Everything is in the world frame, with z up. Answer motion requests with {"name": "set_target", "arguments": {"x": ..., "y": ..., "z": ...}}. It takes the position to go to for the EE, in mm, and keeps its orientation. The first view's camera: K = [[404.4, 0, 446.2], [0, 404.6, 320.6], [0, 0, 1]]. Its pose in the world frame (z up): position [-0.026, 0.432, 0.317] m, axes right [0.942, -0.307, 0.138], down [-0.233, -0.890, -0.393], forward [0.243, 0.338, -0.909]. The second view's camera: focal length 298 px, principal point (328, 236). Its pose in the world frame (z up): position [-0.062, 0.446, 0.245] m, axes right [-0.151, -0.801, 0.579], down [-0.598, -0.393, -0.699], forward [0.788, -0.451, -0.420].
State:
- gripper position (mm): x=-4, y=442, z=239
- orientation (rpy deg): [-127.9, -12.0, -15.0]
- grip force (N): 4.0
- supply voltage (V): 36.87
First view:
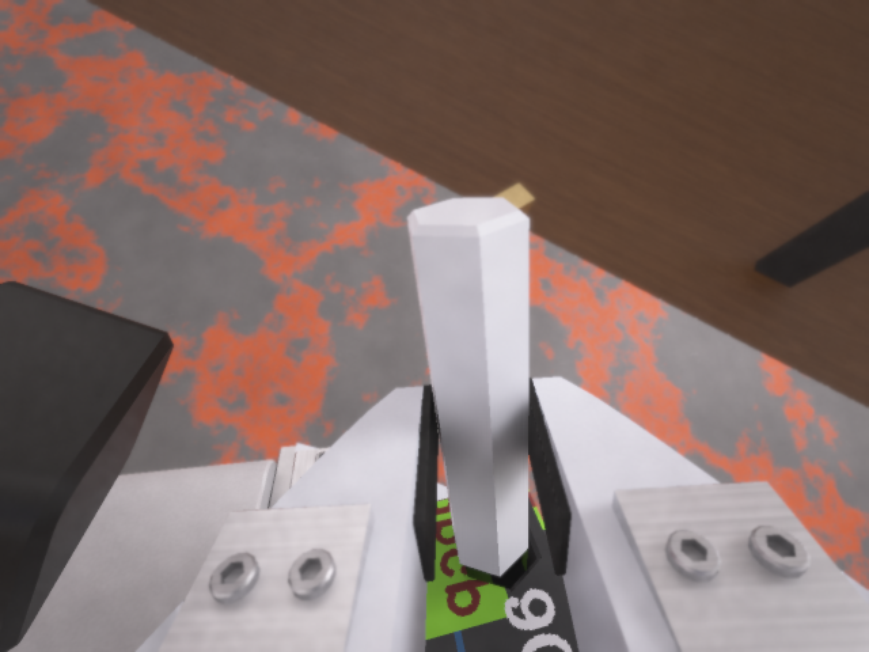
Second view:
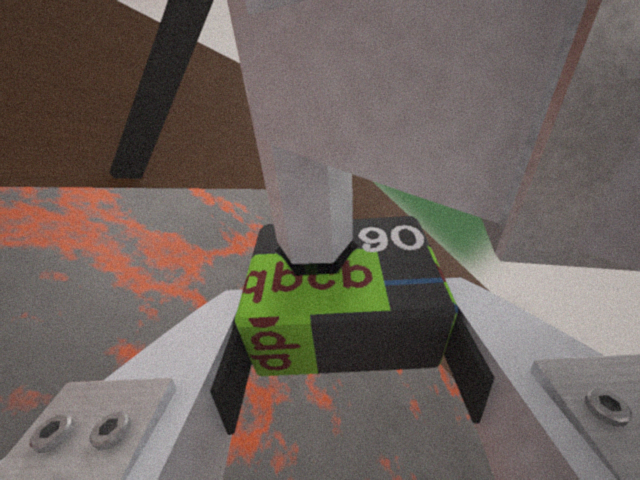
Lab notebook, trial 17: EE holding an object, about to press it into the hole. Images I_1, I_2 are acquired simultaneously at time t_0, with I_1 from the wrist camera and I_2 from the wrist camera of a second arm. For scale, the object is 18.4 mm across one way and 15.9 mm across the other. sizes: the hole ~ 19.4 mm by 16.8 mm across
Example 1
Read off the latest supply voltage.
36.87 V

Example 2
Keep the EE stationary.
{"name": "set_target", "arguments": {"x": -4, "y": 442, "z": 239}}

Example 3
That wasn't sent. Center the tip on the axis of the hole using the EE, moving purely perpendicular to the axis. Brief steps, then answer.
Now at x=-4, y=442, z=239
Move by x=2, y=0, z=0
x: -4 + 2 = -2
y: 442 + 0 = 442
z: 239 + 0 = 239
=> {"name": "set_target", "arguments": {"x": -2, "y": 442, "z": 239}}
